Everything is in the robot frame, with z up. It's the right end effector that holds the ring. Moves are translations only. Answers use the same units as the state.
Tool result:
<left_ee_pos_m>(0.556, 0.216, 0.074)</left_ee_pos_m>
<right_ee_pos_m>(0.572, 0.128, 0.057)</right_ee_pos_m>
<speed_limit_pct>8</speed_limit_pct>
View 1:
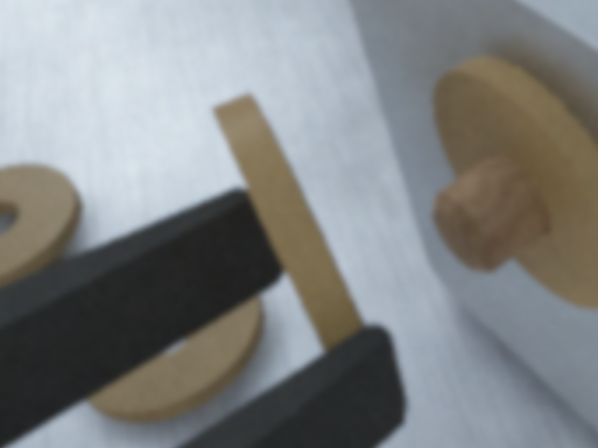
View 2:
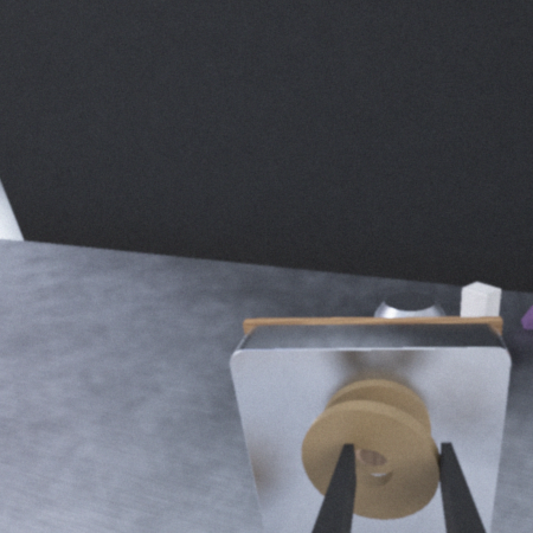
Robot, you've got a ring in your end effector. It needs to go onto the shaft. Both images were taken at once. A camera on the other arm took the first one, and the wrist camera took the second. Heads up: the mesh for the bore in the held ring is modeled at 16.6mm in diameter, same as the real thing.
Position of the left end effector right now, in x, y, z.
(0.556, 0.216, 0.074)

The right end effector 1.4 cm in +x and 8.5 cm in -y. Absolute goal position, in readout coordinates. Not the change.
(0.586, 0.043, 0.057)
